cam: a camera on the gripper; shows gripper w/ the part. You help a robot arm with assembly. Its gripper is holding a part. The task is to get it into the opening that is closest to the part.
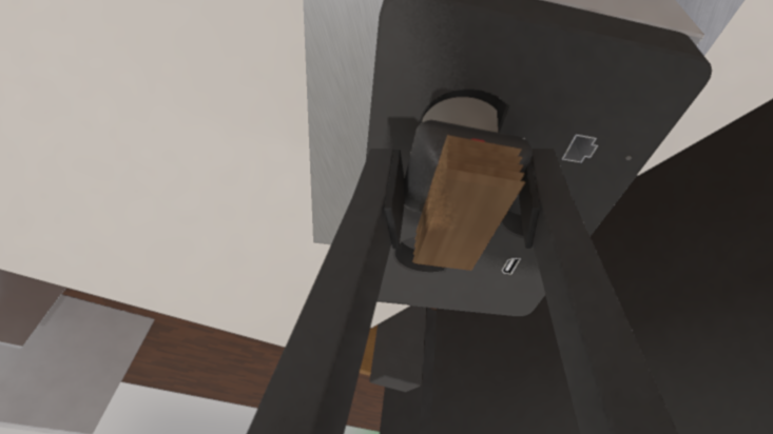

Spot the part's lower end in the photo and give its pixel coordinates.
(463, 127)
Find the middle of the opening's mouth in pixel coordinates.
(468, 129)
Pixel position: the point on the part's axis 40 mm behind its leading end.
(461, 223)
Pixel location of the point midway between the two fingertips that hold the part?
(462, 170)
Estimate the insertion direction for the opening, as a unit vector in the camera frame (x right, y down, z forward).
[0.00, -0.70, 0.71]
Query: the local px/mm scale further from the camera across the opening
2.1
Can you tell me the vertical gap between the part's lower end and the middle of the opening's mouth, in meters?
0.0012 m
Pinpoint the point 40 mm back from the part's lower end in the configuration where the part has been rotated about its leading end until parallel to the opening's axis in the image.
(463, 218)
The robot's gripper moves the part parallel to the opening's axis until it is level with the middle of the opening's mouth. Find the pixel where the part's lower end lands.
(463, 125)
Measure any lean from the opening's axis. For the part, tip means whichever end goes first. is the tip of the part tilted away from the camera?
no
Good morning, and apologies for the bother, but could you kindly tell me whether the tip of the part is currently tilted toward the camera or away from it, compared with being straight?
Toward
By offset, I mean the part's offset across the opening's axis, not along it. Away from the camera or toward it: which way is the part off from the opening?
toward
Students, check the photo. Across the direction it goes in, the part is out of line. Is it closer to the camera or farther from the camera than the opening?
Closer
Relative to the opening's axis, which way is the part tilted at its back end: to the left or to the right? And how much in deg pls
left, 1°
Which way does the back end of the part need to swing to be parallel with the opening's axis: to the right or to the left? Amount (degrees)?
right, 1°
